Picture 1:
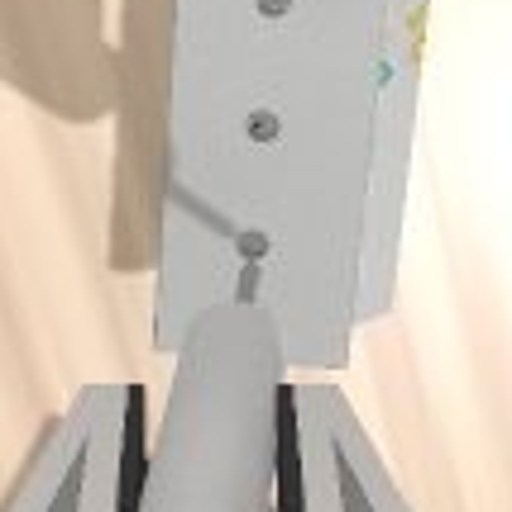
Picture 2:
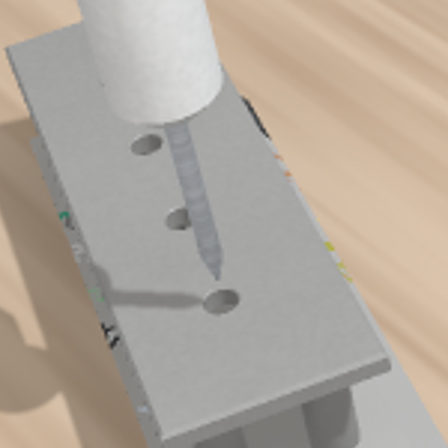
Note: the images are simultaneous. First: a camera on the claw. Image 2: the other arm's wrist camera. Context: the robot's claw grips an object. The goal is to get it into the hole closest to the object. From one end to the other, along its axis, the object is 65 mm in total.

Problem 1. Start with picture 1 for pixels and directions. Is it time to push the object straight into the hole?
Yes. It's lined up and straight, so guide it straight in.
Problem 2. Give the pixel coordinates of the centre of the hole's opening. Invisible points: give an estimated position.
(252, 245)
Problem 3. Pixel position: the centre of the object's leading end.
(252, 260)
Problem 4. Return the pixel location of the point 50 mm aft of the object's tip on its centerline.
(205, 502)
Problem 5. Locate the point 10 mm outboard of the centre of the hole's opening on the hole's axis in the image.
(245, 281)
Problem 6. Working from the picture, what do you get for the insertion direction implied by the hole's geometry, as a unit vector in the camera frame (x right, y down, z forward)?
[0.09, -0.38, 0.92]
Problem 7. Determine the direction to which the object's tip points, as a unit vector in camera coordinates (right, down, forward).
[0.09, -0.37, 0.92]
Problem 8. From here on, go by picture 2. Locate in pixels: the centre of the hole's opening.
(220, 300)
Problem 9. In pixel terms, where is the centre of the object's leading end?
(218, 280)
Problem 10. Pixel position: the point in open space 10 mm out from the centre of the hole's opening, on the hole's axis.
(198, 220)
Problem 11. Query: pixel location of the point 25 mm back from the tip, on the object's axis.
(156, 57)
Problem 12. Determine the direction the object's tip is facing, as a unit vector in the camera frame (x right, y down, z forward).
[0.17, 0.71, 0.69]
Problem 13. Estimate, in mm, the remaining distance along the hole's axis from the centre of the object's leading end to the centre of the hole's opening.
3 mm
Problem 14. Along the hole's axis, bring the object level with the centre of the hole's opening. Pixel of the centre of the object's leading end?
(224, 303)
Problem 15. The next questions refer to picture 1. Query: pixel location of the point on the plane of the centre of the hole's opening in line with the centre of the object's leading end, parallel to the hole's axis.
(254, 249)
